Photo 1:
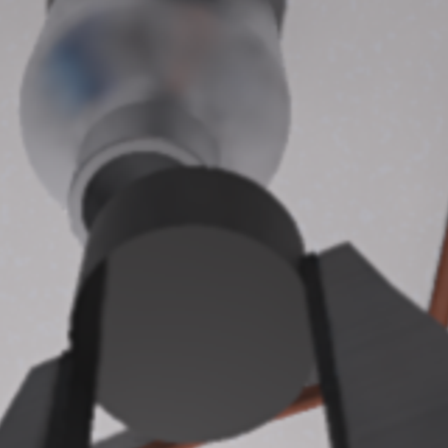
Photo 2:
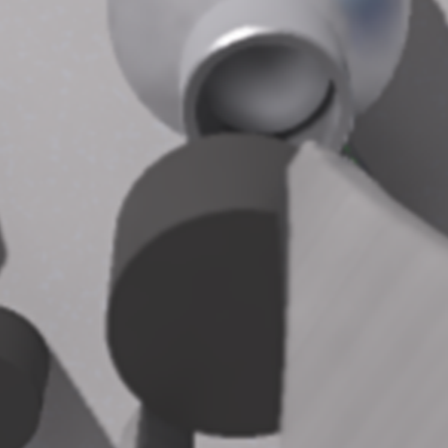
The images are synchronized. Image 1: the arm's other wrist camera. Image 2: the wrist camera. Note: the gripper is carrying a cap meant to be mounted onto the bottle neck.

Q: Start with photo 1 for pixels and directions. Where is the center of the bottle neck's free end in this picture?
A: (145, 210)
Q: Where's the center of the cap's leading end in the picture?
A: (195, 268)
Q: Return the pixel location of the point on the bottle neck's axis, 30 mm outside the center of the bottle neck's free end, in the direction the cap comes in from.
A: (130, 353)
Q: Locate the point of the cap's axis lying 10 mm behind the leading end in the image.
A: (193, 318)
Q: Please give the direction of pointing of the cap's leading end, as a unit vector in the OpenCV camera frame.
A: [0.01, -0.43, 0.90]
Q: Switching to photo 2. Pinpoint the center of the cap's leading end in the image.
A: (236, 243)
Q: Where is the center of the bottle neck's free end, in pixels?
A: (267, 112)
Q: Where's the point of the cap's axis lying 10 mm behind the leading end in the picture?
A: (239, 303)
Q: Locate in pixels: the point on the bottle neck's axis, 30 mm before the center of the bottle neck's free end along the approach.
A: (280, 264)
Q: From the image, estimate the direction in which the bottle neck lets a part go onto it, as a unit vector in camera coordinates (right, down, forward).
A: [-0.01, -0.47, 0.88]
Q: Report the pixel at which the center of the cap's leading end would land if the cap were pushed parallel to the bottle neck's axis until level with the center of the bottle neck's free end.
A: (233, 157)
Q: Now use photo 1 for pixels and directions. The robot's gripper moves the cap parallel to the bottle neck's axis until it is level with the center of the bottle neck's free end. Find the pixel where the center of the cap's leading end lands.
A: (195, 194)
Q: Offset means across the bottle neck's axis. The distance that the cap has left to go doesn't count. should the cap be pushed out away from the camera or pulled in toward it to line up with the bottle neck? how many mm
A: pushed out away from the camera, 2.3 mm
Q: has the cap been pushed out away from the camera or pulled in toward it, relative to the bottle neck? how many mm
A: pulled in toward the camera, 2.3 mm
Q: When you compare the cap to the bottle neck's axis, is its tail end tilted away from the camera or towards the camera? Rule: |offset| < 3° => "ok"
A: ok
